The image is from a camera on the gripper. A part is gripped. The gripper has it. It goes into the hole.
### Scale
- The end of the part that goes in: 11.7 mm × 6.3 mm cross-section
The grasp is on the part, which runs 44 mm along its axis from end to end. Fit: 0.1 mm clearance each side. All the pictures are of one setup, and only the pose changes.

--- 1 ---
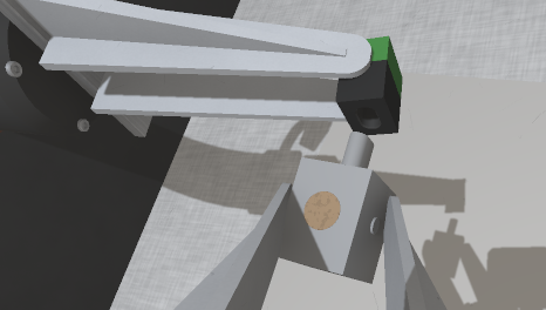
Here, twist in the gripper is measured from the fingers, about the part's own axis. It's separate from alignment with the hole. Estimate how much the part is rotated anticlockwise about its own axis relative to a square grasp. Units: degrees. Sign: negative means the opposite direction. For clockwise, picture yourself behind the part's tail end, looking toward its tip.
23.6

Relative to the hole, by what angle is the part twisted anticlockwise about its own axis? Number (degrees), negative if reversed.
1.1

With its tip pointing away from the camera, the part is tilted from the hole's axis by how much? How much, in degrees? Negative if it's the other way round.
-12.4

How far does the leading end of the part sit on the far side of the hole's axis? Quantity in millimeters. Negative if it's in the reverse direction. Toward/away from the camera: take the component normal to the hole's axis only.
-3

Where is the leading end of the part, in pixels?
(362, 138)

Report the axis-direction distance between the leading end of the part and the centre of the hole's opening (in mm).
10

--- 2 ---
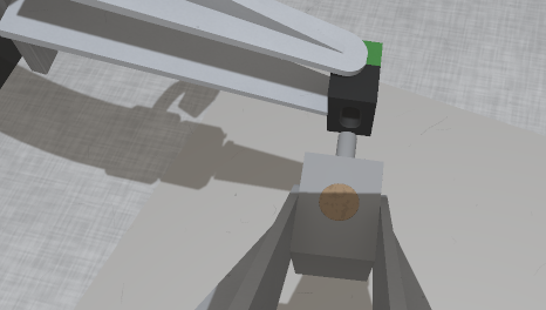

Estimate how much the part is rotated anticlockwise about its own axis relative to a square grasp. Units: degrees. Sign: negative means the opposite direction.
0.0

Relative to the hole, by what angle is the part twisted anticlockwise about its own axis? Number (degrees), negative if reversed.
0.0

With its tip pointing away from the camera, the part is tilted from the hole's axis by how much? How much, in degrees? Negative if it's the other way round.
0.0

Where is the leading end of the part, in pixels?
(347, 140)

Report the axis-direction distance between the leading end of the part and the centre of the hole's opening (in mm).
9
